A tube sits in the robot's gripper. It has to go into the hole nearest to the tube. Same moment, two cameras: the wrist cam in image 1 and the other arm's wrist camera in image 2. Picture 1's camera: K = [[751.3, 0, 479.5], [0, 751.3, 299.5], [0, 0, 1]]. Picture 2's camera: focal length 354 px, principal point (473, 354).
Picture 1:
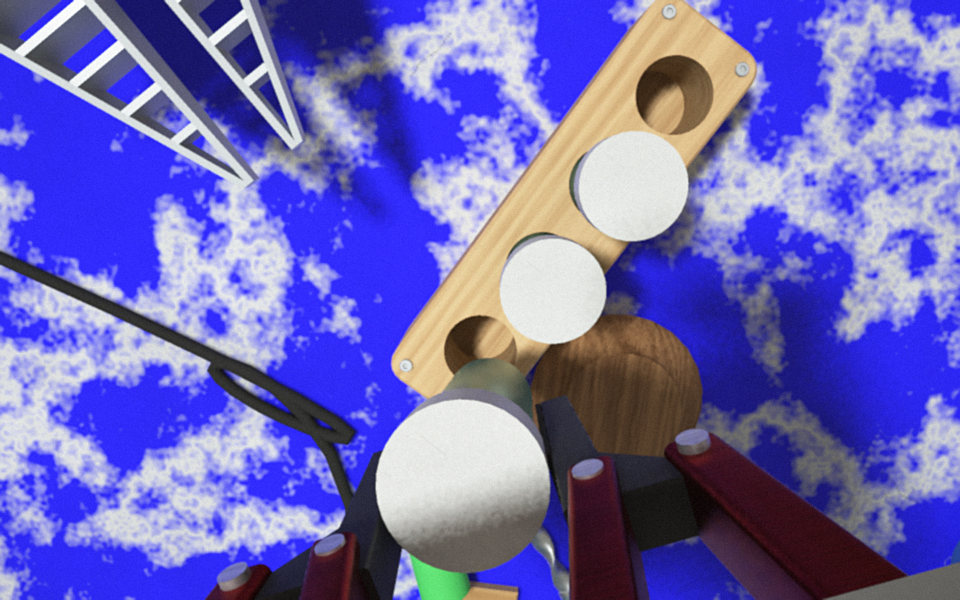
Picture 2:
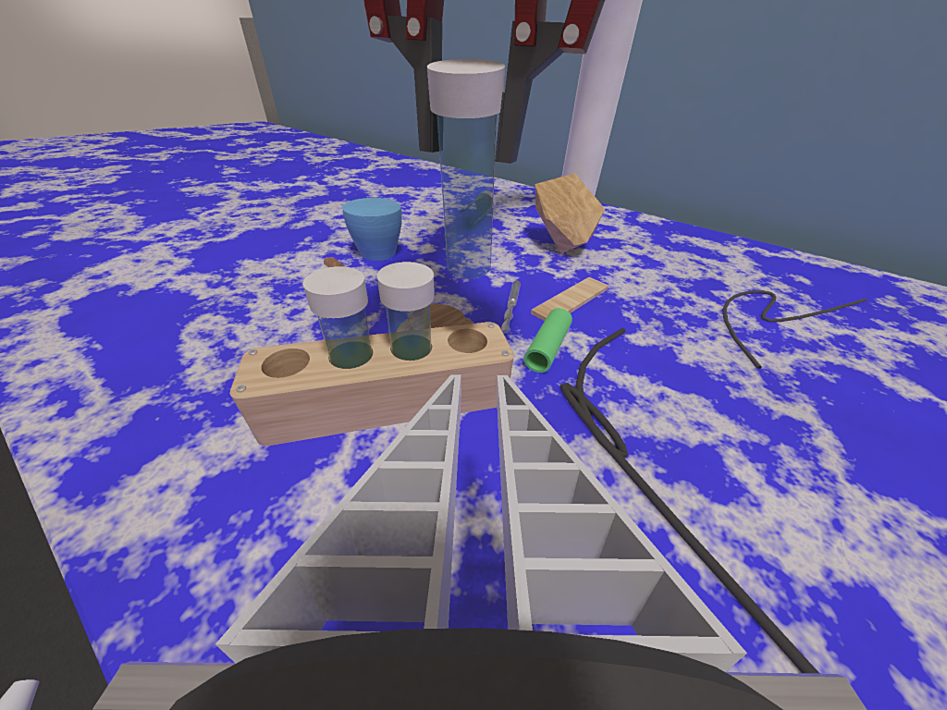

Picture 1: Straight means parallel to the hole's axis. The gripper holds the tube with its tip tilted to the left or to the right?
The tip is tilted to the right.
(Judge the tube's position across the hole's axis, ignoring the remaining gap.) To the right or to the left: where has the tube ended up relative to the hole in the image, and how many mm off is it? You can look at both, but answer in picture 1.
To the right, 3 mm
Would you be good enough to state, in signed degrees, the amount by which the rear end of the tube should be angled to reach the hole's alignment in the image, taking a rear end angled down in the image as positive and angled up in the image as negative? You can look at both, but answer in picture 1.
+7.8°
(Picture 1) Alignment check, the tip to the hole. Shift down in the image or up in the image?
Up
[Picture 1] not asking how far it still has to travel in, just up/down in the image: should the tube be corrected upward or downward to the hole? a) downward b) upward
b
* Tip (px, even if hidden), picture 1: (489, 400)
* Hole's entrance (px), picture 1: (480, 351)
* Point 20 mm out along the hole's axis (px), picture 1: (478, 366)
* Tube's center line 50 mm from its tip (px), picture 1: (476, 442)
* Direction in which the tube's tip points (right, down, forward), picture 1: [0.06, -0.03, 1.00]
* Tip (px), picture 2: (469, 267)
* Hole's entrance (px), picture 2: (467, 340)
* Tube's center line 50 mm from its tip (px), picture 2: (467, 163)
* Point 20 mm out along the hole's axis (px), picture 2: (469, 311)
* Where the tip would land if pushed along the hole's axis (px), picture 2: (466, 336)
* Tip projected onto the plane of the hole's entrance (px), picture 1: (490, 358)
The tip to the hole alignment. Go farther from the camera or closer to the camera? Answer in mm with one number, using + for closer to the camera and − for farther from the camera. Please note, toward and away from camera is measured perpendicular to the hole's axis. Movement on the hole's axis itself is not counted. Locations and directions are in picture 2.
+4
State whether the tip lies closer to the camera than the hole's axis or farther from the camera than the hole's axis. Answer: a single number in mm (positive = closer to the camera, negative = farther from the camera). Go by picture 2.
-4
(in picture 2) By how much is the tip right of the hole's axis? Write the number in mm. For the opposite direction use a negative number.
-1
